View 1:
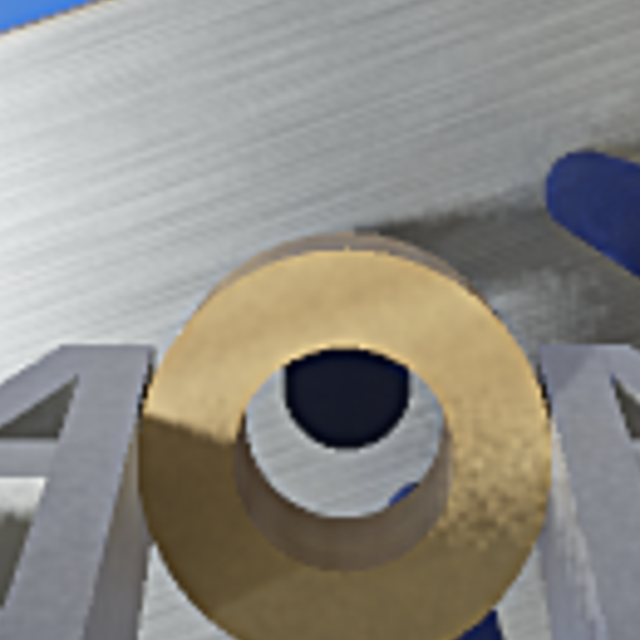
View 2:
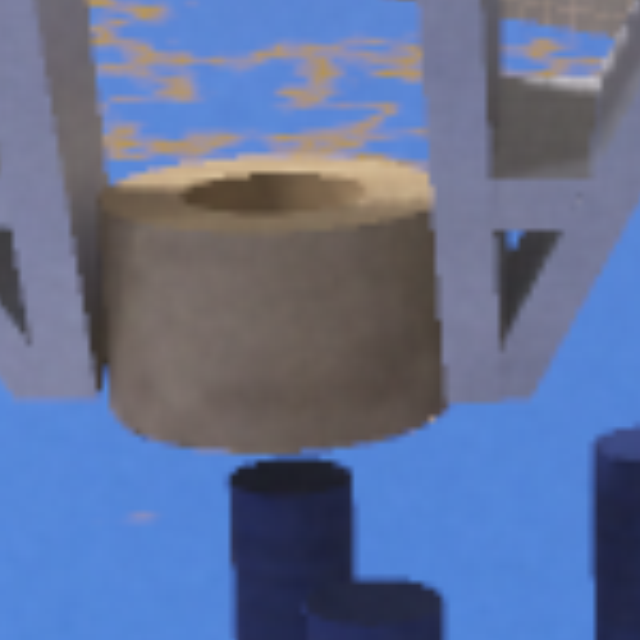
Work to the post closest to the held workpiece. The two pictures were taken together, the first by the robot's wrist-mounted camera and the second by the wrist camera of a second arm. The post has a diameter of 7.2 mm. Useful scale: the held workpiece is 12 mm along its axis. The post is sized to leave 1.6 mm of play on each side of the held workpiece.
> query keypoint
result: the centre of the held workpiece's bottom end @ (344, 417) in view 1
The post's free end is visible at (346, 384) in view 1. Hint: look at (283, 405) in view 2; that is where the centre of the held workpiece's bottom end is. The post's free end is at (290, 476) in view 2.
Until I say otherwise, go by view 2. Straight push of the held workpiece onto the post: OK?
Yes. It's lined up and straight, so slide it straight on.
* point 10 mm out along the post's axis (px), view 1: (348, 415)
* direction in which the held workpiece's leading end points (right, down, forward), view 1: [0.00, 0.07, 1.00]
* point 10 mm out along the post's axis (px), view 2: (284, 310)
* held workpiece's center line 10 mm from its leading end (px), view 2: (275, 235)
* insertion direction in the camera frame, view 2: [-0.01, 0.94, 0.34]
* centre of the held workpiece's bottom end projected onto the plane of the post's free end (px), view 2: (285, 481)
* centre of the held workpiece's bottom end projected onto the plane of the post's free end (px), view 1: (344, 402)
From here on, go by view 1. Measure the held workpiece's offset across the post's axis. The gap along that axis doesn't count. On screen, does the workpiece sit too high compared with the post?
No
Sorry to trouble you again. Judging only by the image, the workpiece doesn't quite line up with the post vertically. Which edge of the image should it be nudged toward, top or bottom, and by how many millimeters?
Top, 1.0 mm
